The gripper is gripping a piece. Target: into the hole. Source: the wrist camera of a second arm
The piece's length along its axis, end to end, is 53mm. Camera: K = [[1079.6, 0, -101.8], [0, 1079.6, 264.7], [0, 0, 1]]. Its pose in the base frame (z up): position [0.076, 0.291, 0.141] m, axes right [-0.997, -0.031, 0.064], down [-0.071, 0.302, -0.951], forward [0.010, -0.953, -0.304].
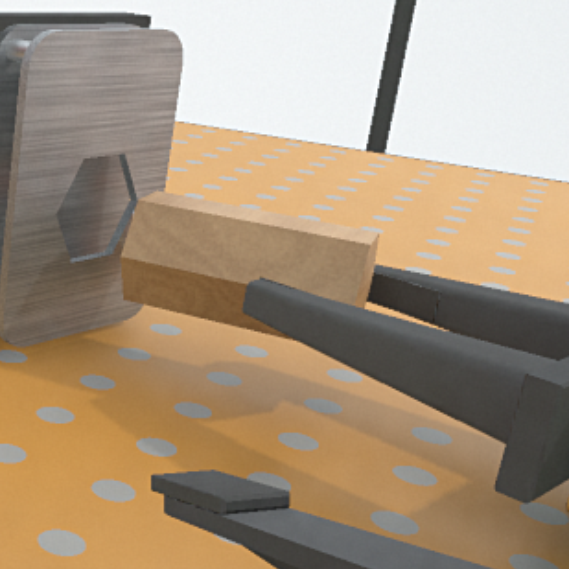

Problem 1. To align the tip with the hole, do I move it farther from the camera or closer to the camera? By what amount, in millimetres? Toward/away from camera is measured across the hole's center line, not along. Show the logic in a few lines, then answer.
Tip at (140, 244), hole at (98, 207)
Gap along the axis ≈ 9.5 mm
Pushed straight in, it lands at (111, 235)
Its miss has a component of 21.1 px farther from the camera
Scale that way ≈ 2.44 px/mm
Offset = 21.1 / 2.44 = 8.6 mm
Answer: 8.6 mm closer

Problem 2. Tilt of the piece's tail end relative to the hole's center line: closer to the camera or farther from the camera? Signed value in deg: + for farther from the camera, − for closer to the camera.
20

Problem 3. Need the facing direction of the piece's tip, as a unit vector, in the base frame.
[0.88, -0.48, 0.01]

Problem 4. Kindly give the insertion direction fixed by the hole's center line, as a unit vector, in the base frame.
[0.65, -0.76, 0.00]

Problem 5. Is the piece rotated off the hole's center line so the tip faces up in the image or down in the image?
down

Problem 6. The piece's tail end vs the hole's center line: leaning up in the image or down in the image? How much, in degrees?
6° up

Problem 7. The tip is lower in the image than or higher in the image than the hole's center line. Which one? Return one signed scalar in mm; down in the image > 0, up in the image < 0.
5.5

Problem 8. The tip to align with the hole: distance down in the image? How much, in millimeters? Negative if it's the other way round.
-5.5

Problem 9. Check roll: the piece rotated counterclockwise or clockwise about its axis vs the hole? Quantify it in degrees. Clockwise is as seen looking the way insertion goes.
2° clockwise
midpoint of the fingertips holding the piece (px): (297, 283)
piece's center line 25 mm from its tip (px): (240, 266)
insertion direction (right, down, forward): [-0.62, -0.28, 0.73]
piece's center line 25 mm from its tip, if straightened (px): (223, 272)
